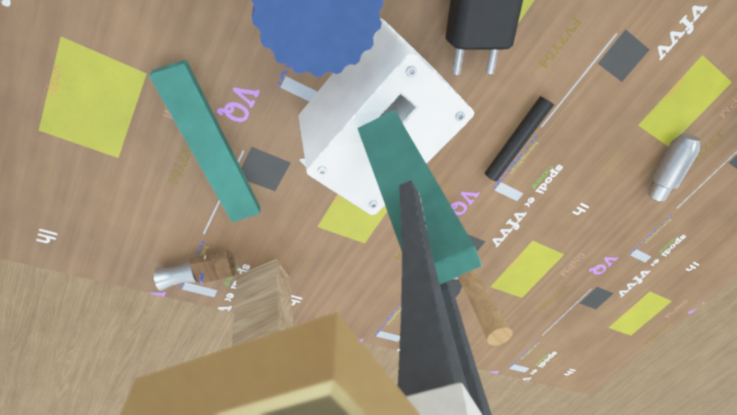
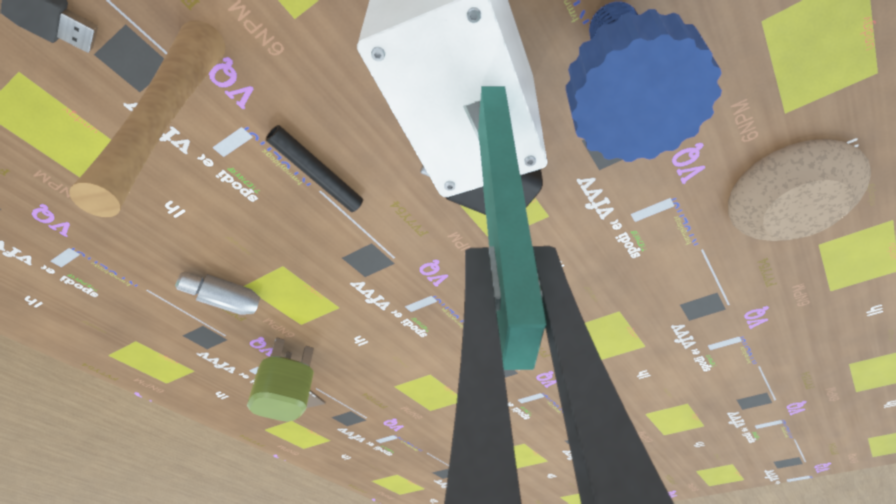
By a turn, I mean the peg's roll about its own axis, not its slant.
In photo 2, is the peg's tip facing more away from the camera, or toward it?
Away
